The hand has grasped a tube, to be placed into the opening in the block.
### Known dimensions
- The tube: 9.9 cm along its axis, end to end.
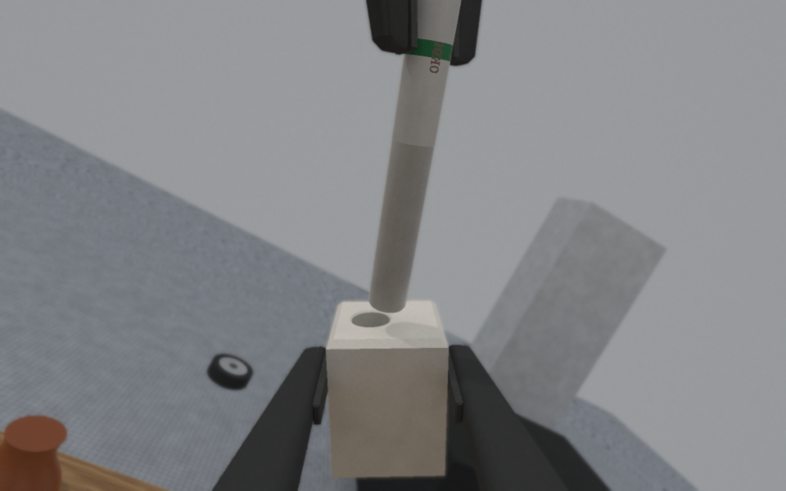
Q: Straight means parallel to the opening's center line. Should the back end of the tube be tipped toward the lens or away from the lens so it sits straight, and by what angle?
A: Away from the lens, 6°
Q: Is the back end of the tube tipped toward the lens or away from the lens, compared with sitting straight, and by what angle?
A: Toward the lens, 6°
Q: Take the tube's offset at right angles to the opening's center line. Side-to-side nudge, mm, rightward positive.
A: -5 mm
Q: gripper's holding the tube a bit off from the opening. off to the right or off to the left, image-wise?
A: to the right
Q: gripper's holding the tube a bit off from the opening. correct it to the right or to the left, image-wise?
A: to the left
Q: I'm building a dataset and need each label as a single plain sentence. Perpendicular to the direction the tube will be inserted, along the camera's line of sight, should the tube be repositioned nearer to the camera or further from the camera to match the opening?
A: It should be repositioned further from the camera.
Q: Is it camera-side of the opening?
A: Yes.
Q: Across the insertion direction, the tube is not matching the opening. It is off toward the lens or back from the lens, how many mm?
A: Toward the lens, 7 mm.
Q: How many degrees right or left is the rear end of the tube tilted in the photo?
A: 9° right.
